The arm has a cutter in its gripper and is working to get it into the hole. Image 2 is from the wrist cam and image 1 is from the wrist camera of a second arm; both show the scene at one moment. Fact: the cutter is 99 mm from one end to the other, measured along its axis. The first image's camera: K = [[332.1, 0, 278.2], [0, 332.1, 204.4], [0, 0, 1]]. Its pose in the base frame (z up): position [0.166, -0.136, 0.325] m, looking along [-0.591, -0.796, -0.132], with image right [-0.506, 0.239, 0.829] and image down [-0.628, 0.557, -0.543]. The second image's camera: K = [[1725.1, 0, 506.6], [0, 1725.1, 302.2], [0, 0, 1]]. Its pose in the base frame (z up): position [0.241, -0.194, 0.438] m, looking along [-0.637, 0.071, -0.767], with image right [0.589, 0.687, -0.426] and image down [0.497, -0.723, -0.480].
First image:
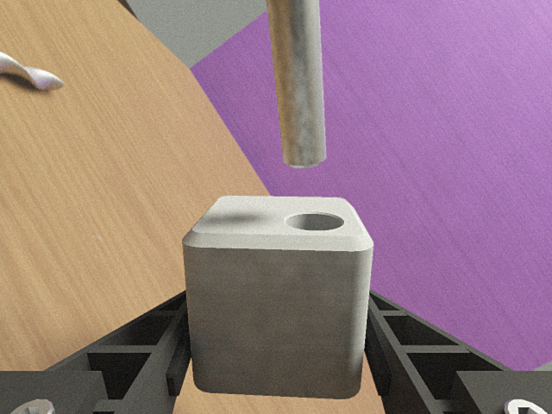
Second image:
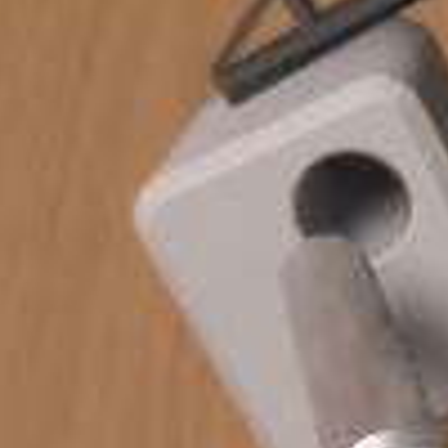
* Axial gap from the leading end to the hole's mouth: 11 mm
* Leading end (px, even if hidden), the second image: [326, 276]
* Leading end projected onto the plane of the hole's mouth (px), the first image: [303, 216]
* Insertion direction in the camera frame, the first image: [0.00, 0.96, 0.27]
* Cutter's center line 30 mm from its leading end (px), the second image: [368, 406]
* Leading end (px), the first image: [304, 162]

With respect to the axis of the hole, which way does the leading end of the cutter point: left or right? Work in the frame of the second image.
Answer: Left

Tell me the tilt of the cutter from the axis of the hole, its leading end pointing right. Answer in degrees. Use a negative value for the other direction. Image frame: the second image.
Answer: -11.7
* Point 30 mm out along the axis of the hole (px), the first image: [319, 59]
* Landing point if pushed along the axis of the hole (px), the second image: [338, 238]
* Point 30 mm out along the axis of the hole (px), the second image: [319, 316]

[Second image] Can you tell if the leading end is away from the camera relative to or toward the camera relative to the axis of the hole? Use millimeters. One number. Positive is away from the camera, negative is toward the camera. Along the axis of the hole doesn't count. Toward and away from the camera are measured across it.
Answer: 3
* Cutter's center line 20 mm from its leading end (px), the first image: [296, 53]
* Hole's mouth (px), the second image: [352, 209]
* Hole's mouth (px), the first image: [313, 220]
